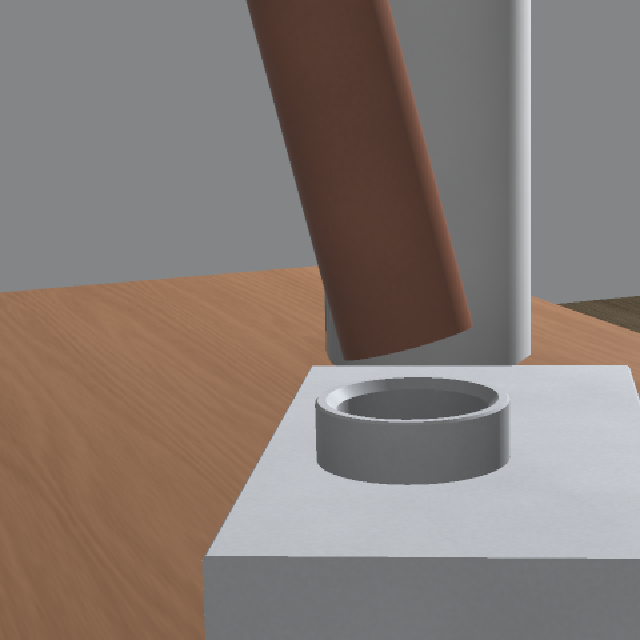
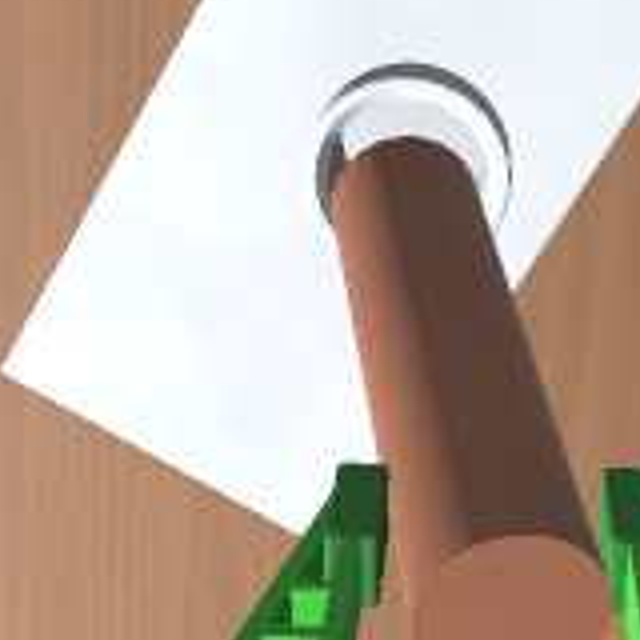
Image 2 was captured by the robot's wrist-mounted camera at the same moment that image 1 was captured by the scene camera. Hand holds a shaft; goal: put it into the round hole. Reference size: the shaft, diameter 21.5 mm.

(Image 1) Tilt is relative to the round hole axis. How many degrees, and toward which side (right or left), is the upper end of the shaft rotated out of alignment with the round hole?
14° to the left

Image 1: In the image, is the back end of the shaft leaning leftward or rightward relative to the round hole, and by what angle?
Leftward, 14°

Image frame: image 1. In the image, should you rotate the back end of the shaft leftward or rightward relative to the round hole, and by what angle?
Rightward, 14°

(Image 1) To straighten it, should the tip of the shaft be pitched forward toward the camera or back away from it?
The tip should be pitched back away from the camera.

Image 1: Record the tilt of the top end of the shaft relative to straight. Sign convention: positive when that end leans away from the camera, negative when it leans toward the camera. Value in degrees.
6°
